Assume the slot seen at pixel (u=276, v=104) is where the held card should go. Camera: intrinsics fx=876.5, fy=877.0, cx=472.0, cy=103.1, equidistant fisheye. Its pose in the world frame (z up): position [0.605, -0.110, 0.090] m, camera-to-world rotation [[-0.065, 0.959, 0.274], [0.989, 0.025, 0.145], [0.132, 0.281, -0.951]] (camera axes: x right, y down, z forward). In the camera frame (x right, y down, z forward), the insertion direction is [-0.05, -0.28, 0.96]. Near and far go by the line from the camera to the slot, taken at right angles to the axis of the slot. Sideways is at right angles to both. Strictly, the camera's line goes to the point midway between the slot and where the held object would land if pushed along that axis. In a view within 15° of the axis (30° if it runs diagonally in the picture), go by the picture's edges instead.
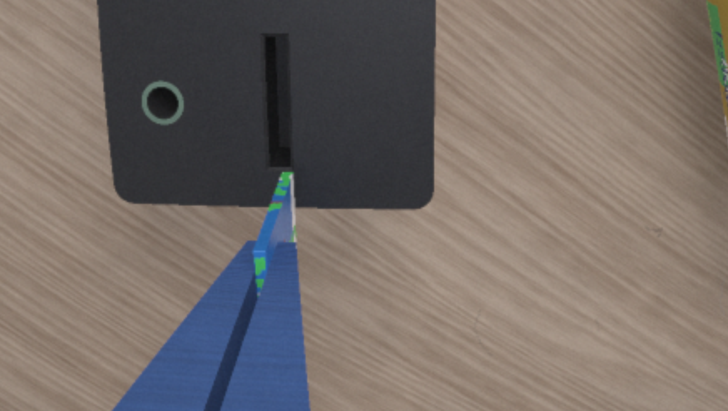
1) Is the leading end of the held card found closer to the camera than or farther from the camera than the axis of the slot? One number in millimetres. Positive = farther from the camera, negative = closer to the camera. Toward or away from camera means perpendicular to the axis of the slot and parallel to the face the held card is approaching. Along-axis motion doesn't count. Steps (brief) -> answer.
Leading end at (290,227), slot at (276,104)
Gap along the axis ≈ 1.6 mm
Pushed straight in, it lands at (291,223)
Its miss has a component of 102.6 px farther from the camera
Scale that way ≈ 4.71 px/mm
Offset = 102.6 / 4.71 = 21.8 mm
Answer: 21.8
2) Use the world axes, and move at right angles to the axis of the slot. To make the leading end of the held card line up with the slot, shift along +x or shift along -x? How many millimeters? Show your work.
Move right ≈ -12.3 mm, along [0.39, 0.92, 0.08]
Move farther from the camera ≈ -21.8 mm, along [0.92, -0.39, -0.04]
x: -12.3 × 0.39 + -21.8 × 0.92 = -24.9 mm
Answer: -x, 24.9 mm
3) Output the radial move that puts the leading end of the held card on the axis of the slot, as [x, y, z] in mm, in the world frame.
[-24.8, -2.9, -0.2]
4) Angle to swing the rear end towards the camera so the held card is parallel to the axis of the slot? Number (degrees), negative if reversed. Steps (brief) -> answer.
If it were straight, the held card would be seen about 26° from end-on
It's seen about 29° from end-on
Its rear end leans 29 - 26 = 3° farther from the camera, so its leading end points closer to the camera
Answer: 3
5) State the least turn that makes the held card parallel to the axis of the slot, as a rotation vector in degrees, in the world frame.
[0, -3, 0]
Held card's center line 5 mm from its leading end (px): (287,238)
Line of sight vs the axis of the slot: 19°
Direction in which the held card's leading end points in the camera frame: [-0.05, -0.33, 0.94]
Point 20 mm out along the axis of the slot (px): (257,137)
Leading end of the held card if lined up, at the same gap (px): (275,106)
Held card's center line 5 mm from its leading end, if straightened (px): (286,237)
